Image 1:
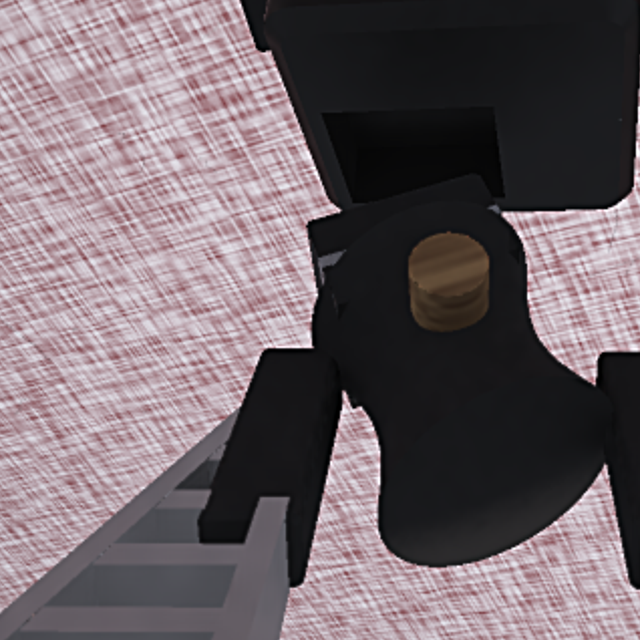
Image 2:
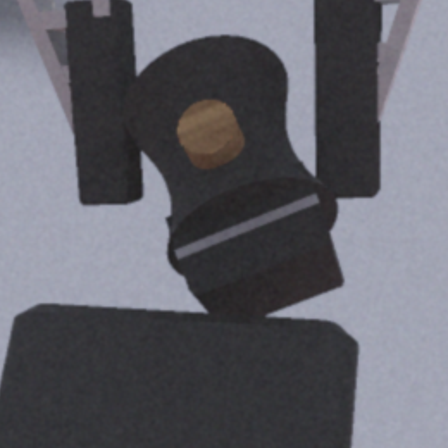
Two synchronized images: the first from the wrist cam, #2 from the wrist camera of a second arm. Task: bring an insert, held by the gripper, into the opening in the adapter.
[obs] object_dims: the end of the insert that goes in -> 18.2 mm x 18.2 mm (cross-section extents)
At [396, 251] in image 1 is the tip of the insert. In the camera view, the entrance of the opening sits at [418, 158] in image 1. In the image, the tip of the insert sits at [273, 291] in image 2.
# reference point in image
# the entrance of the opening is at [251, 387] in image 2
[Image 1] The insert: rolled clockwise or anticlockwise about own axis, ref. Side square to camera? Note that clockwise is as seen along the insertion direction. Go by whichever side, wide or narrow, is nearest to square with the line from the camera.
clockwise

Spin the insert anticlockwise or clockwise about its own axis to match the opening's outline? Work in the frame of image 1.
anticlockwise

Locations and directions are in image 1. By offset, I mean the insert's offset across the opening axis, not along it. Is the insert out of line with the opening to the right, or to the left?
left

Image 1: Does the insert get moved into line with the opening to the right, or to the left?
right

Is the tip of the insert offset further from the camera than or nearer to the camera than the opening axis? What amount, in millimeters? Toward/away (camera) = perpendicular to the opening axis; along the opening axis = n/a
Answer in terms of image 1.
nearer, 1 mm

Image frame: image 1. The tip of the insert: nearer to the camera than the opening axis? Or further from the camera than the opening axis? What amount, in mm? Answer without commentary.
nearer, 1 mm

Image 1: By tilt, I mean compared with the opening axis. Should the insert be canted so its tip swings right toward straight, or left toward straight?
Right

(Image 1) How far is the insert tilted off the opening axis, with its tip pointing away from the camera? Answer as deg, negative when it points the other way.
12

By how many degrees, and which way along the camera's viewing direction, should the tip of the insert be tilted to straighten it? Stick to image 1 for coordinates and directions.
12° toward the camera
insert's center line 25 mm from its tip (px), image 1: [486, 449]
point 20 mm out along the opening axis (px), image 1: [409, 319]
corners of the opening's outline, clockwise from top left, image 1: [320, 113], [493, 106], [505, 198], [352, 203]
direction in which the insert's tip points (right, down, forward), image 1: [-0.38, -0.68, 0.62]
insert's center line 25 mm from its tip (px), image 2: [214, 126]
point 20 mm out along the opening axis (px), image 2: [267, 247]
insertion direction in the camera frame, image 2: [-0.14, 0.93, -0.33]
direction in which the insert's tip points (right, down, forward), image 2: [0.29, 0.92, -0.27]
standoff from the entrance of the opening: 13 mm
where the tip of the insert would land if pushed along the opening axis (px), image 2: [262, 384]
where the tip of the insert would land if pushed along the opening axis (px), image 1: [402, 150]

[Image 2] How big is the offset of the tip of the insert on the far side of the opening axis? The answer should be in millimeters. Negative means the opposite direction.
-2

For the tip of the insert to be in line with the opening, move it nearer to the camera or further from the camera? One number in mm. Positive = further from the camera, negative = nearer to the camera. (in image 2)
2
